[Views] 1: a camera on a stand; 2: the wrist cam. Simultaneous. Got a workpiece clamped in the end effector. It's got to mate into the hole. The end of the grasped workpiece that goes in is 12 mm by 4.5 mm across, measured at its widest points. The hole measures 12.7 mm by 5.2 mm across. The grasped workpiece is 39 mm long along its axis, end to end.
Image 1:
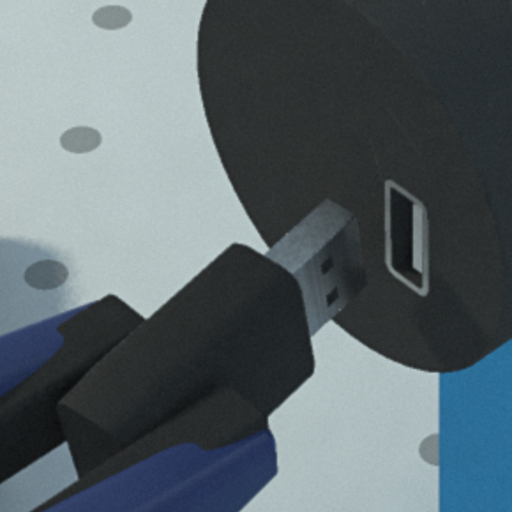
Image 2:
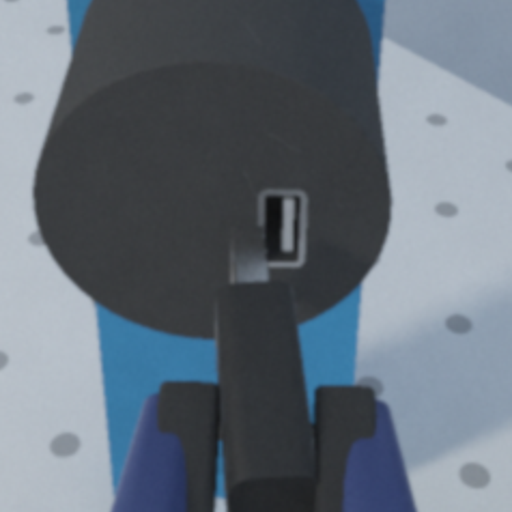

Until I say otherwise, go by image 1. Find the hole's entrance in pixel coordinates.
[406, 238]
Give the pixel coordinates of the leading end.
[348, 241]
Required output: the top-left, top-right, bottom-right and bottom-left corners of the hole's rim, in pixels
[390, 184], [422, 208], [422, 290], [391, 267]
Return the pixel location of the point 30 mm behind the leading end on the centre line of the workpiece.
[162, 411]
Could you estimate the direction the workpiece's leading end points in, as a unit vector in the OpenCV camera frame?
[0.60, -0.64, 0.49]
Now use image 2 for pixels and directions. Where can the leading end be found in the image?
[246, 253]
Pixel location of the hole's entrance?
[281, 229]
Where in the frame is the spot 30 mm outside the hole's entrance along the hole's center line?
[280, 392]
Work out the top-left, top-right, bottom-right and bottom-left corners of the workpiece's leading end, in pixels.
[230, 225], [263, 223], [261, 280], [230, 282]
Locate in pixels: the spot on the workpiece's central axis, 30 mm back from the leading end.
[265, 444]
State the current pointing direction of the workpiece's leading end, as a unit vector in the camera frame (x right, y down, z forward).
[-0.08, -0.63, 0.78]
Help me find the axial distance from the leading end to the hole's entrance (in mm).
4.3 mm
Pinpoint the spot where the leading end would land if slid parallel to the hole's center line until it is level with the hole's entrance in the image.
[247, 233]
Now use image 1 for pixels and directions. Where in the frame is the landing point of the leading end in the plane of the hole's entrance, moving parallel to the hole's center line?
[376, 223]
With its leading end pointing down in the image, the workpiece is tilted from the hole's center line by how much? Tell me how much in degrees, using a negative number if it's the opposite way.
-9
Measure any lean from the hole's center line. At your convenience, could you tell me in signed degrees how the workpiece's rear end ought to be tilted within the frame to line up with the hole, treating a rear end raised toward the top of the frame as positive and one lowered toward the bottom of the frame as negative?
+9°
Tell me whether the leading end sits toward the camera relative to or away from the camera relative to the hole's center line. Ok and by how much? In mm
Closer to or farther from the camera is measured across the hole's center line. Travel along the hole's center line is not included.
Away, 3.9 mm
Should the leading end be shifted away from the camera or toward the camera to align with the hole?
Toward
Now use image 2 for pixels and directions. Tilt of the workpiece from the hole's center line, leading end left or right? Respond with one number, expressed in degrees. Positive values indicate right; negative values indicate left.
-6
